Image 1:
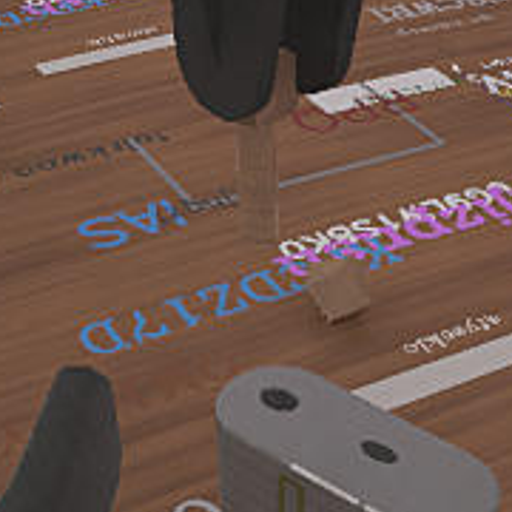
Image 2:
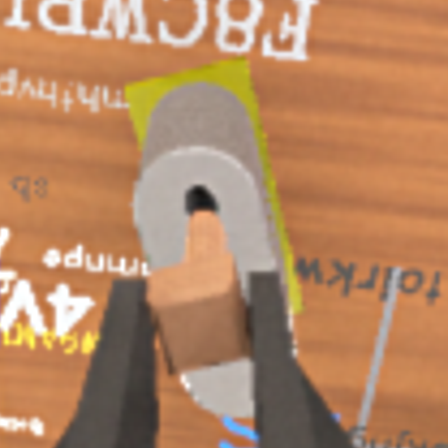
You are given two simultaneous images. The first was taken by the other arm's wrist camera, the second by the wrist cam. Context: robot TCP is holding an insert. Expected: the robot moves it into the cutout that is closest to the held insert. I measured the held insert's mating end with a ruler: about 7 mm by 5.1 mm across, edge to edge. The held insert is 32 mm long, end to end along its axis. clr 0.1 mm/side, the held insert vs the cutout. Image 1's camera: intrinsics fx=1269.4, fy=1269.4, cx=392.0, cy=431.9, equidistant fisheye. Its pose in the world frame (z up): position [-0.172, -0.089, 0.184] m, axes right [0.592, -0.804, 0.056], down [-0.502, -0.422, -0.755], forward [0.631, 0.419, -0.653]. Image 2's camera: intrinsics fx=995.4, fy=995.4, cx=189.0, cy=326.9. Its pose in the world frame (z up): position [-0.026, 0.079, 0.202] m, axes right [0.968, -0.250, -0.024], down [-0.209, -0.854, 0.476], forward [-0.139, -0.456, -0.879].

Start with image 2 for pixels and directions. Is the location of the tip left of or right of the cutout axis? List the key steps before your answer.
Tip at x=206, y=232, cutout at x=200, y=206
Gap along the axis ≈ 28.3 mm
Pushed straight in, it lands at x=208, y=165
Its miss has a component of 6.2 px right
Scale that way ≈ 6.02 px/mm
Offset = 6.2 / 6.02 = 1.0 mm
Answer: right
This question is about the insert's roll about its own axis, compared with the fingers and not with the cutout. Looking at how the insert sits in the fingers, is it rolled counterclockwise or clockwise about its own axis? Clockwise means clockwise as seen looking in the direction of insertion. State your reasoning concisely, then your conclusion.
Across its tip, its midline runs from x=192, y=236 to x=221, y=229
Square in the fingers, that would run from x=191, y=233 to x=221, y=232
So it's rolled about 11° counterclockwise
Answer: counterclockwise
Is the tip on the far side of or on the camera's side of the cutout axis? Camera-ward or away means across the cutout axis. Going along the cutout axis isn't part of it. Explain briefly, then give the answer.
Image 2: tip at x=206, y=232, cutout at x=200, y=206
Image 1: tip at x=260, y=238, cutout at x=279, y=398
Let g be the gap along the axis, d the offset away from image 2's camera, and s the offset to the right in image 2
s ≈ 1.0 mm
In image 2 it looks 3.7 mm out along the axis: 0.37 g + 0.93 d - 0.01 s = 3.7
In image 1 it looks 26.1 mm out along the axis: 0.77 g - 0.53 d + 0.35 s = 26.1
Solving: g = 28.4 mm, d = -7.3 mm
Answer: camera's side
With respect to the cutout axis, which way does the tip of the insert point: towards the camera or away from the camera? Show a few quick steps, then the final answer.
Tip at x=206, y=232
30 mm back along its center line: x=200, y=323
If it were straight, that would be at x=204, y=337
The difference has a component of 13.8 px towards the camera
At about 7.8 px/mm, that's 13.8 / 7.8 = 1.8 mm
Its back end leans asin(1.8 / 30) = 3° that way, so its tip points away from the camera
Answer: away
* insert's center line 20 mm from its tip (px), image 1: x=254, y=126
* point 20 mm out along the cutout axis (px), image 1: x=279, y=303
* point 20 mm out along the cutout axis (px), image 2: x=198, y=255
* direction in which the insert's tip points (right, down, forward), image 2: [0.04, -0.42, 0.91]
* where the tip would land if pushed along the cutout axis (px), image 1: x=261, y=374
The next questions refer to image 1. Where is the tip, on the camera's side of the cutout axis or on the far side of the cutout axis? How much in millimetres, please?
far side, 6.6 mm
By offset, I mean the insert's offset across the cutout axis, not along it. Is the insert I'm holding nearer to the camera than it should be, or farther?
It's farther than it should be.
